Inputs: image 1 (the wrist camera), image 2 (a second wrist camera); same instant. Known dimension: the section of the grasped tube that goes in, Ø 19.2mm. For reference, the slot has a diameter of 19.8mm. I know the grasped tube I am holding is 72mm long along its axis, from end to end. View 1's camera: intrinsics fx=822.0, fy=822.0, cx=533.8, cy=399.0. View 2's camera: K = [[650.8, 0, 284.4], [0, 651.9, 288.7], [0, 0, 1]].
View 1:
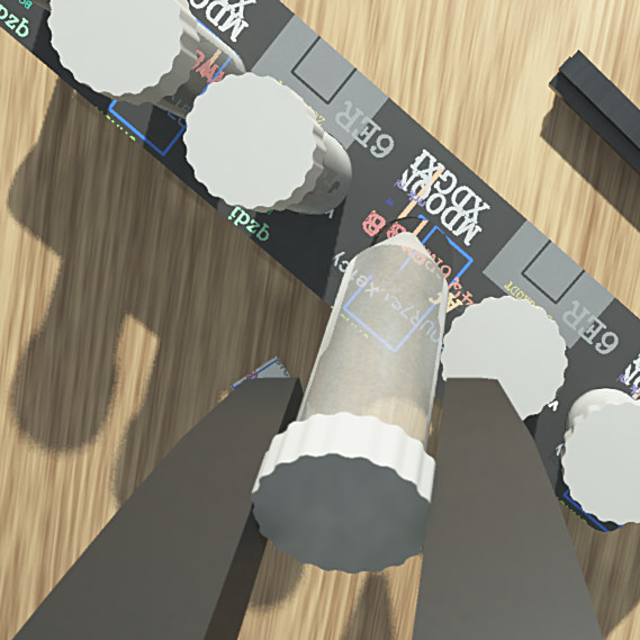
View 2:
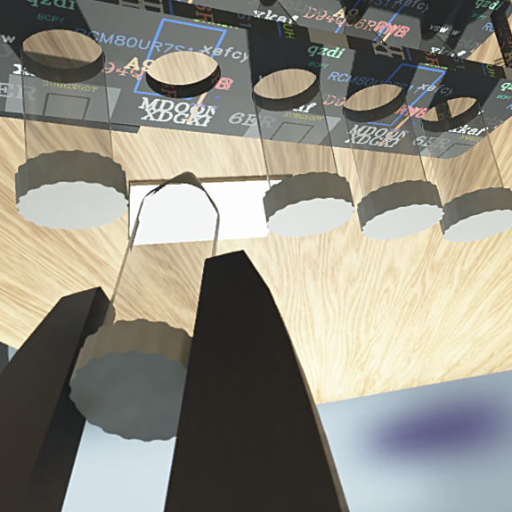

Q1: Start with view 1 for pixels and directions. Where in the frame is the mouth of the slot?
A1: (410, 259)

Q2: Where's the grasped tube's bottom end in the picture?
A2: (407, 242)

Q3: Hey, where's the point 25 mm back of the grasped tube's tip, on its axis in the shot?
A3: (390, 314)

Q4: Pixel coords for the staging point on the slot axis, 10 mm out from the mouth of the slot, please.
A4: (404, 258)

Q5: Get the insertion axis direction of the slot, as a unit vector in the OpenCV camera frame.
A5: [0.00, -0.13, 0.99]

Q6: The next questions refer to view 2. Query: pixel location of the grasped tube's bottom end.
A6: (188, 179)

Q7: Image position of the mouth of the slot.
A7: (183, 76)

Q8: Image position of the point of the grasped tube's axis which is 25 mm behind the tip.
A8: (175, 237)

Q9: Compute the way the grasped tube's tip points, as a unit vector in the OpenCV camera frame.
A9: [0.00, -0.65, 0.76]

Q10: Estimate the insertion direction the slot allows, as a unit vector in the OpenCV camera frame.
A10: [-0.16, -0.94, 0.30]

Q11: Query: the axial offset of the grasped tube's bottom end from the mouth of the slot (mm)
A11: 28.5

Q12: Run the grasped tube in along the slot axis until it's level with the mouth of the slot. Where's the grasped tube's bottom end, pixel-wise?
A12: (175, 85)

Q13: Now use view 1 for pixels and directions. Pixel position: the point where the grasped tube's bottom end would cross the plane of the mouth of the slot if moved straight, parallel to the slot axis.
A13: (425, 249)

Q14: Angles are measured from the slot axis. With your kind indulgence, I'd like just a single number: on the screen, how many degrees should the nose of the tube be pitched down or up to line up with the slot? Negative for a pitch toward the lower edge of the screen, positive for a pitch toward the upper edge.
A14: -33°

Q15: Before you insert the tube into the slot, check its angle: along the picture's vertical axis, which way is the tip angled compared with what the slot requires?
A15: Up

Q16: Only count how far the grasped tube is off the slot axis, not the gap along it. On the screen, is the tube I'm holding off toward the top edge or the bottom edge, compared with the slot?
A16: top

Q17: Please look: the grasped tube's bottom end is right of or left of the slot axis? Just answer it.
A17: right

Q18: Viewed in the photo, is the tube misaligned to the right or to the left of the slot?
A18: Right

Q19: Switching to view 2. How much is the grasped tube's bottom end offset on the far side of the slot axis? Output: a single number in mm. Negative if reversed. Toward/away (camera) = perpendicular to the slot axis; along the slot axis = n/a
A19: 3.4
